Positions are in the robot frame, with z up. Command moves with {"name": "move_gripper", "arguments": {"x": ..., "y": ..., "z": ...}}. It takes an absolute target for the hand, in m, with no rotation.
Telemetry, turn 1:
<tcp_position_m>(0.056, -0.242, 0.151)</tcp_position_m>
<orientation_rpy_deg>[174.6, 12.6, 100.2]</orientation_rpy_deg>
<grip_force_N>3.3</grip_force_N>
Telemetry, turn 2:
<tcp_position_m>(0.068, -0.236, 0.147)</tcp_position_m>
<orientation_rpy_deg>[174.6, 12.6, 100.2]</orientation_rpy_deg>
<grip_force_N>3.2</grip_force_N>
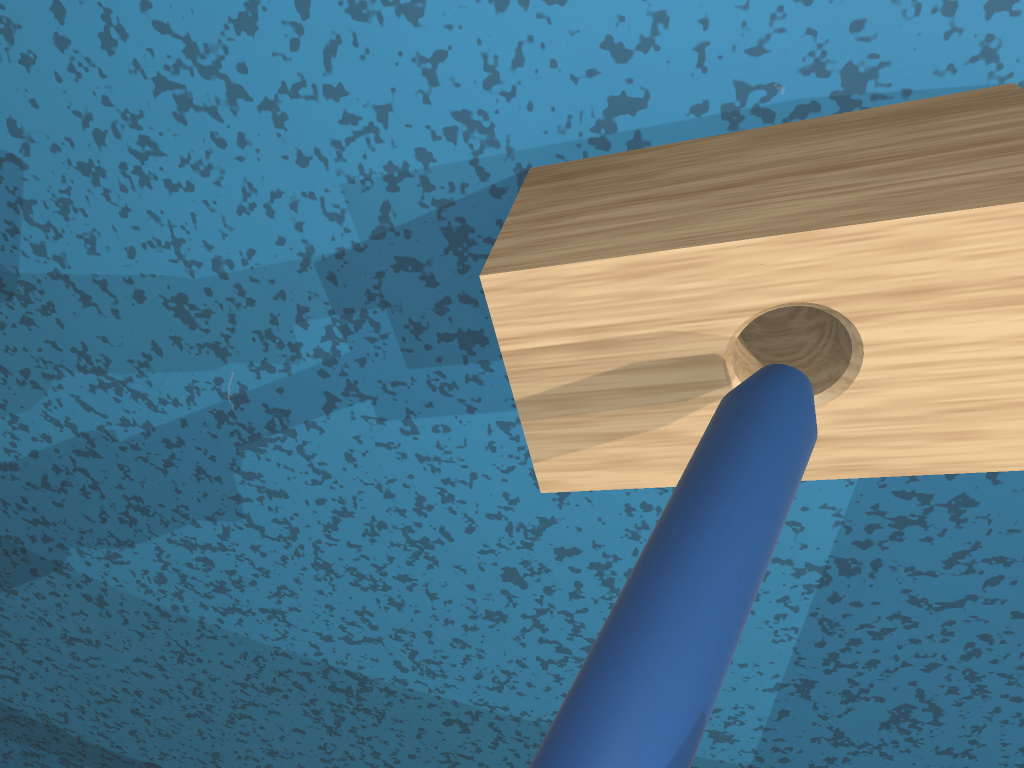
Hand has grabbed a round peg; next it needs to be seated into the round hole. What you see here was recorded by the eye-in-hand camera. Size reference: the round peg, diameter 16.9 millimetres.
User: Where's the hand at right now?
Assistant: (0.068, -0.236, 0.147)
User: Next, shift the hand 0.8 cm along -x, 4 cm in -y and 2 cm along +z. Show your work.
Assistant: Now at (0.068, -0.236, 0.147)
Move by (-0.008, -0.040, 0.020)
x: 0.068 - 0.008 = 0.060
y: -0.236 - 0.040 = -0.276
z: 0.147 + 0.020 = 0.167
So: {"name": "move_gripper", "arguments": {"x": 0.060, "y": -0.276, "z": 0.167}}
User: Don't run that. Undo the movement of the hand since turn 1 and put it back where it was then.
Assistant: {"name": "move_gripper", "arguments": {"x": 0.056, "y": -0.242, "z": 0.151}}
